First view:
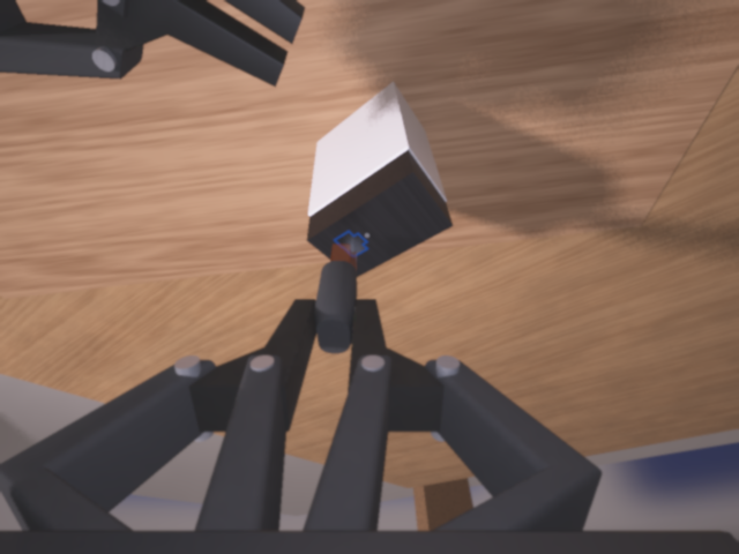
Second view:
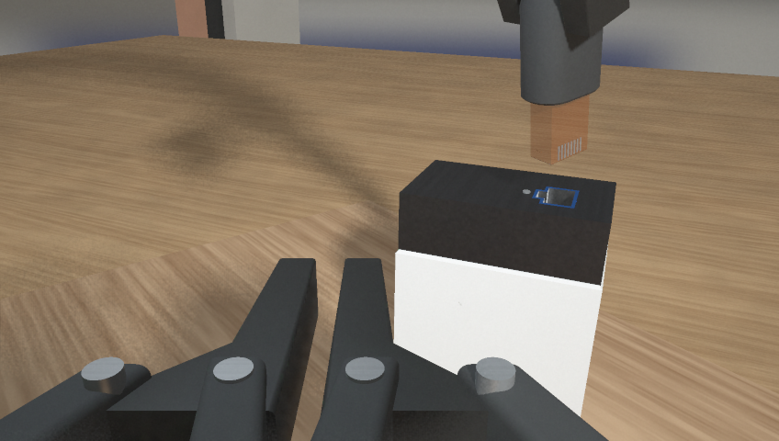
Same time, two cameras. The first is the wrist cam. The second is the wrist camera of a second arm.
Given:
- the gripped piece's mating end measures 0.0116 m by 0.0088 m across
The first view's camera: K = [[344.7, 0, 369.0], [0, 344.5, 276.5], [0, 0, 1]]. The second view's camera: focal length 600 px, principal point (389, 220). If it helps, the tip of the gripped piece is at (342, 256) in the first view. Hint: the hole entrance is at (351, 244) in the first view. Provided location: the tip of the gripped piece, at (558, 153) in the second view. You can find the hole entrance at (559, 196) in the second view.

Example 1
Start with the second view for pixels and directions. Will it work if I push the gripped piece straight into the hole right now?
Not yet. Swing the gripped piece's back end 5° right and 9° away from the camera, pivoting on its tip. Turn it 37° counterclockwise, as seen from its back end. Move the gripped piece 1.5 mm right and 6.6 mm away from the camera. Then slide it straight in.
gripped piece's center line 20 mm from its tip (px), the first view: (338, 290)
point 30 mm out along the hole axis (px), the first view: (351, 301)
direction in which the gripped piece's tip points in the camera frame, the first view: [0.00, -0.61, 0.79]
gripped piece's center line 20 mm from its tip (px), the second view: (560, 70)
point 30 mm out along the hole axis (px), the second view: (575, 77)
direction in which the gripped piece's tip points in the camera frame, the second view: [0.12, 0.86, 0.50]
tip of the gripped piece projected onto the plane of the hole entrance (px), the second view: (552, 205)
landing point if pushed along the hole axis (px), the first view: (342, 234)
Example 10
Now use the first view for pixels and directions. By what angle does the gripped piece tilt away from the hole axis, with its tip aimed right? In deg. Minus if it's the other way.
+3
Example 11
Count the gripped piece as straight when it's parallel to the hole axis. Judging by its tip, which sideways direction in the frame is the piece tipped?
Right
